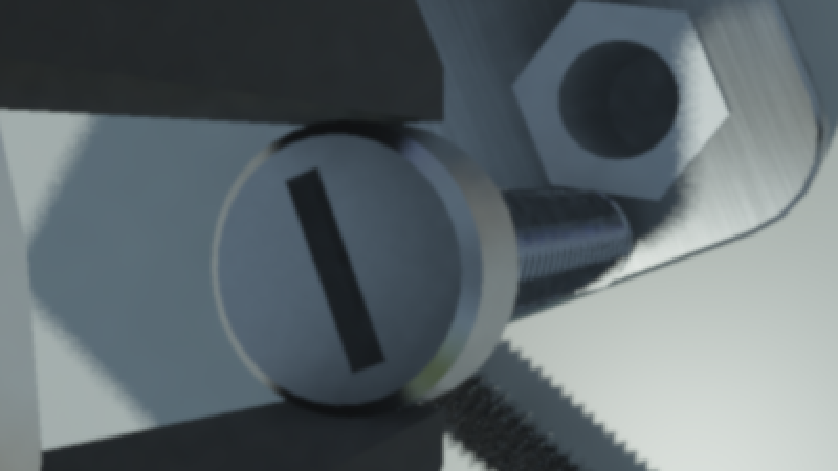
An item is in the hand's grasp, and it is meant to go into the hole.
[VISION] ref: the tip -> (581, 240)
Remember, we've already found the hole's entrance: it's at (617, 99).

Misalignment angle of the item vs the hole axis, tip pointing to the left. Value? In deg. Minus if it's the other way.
-7
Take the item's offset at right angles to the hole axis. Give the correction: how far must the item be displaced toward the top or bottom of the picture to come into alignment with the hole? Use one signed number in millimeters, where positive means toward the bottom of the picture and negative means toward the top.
-15.8 mm
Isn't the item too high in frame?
No
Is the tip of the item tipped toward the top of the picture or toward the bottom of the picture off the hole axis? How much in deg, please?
2 degrees down
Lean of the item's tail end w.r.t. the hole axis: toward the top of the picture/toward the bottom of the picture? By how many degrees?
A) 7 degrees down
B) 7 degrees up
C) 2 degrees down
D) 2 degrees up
D
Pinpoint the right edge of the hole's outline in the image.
(679, 99)
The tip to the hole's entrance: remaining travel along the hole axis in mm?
Unclear when looking along the axis: about 0 to 15 mm. A side view would help.
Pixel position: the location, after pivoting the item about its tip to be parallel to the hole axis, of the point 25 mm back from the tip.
(539, 259)
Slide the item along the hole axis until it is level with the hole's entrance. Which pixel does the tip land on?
(582, 239)
